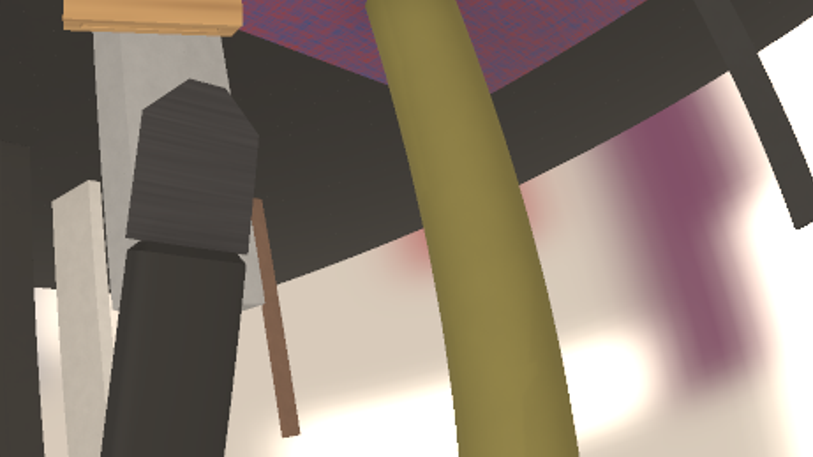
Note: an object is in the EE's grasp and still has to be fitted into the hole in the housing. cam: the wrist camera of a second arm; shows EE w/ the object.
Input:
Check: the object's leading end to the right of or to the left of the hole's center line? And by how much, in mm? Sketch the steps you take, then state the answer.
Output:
Leading end at (207, 83), hole at (150, 28)
Gap along the axis ≈ 10.8 mm
Pushed straight in, it lands at (207, 29)
Its miss has a component of 56.1 px to the right
Scale that way ≈ 5.08 px/mm
Offset = 56.1 / 5.08 = 11.0 mm
Answer: right, 11.0 mm
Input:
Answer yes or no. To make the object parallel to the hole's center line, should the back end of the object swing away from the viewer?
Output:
yes
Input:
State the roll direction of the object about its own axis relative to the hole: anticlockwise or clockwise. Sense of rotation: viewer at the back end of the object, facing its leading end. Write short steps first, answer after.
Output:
Across its leading end, its midline runs from (189, 78) to (224, 88)
Matched to the hole, that would run from (186, 80) to (227, 86)
So it's rolled about 19° clockwise
Answer: clockwise
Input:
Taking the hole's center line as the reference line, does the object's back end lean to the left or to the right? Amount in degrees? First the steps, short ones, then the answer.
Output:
Leading end at (207, 83)
50 mm back along its center line: (177, 343)
If it were straight, that would be at (206, 339)
The difference has a component of 29.2 px to the left
At about 5.42 px/mm, that's 29.2 / 5.42 = 5.4 mm
Its back end leans asin(5.4 / 50) = 6° that way, so its leading end points to the right
Answer: left, 6 degrees
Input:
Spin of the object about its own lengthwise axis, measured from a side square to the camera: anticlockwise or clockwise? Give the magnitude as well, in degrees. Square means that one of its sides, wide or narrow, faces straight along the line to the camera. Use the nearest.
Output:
clockwise, 28 degrees
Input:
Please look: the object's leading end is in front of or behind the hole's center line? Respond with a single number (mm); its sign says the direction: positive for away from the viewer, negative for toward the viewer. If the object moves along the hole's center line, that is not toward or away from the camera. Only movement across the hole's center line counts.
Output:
0.9
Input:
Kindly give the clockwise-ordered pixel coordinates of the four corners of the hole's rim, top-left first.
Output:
(81, 23), (220, 29), (217, 32), (81, 27)
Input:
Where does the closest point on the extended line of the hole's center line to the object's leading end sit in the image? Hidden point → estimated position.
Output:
(150, 82)
